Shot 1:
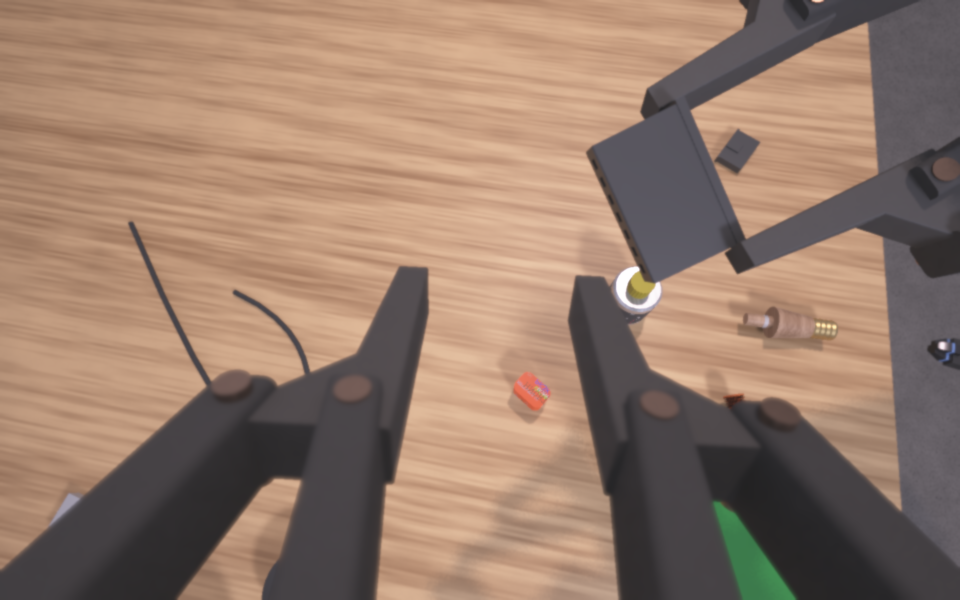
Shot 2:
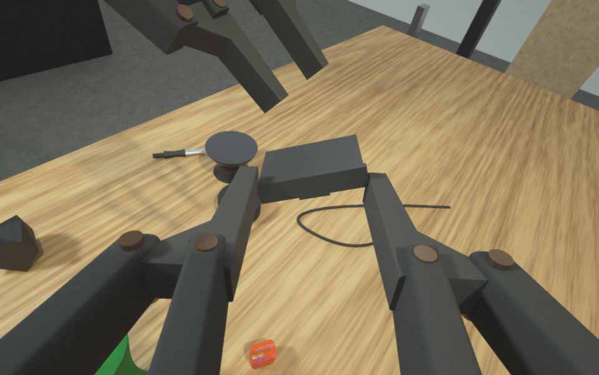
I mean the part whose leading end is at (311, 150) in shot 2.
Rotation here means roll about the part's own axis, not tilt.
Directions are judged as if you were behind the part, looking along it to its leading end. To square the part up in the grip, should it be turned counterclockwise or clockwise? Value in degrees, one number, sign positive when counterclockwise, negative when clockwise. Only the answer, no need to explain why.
-16
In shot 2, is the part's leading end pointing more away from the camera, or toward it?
away
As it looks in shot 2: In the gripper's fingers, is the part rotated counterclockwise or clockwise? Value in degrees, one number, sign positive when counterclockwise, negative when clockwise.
16
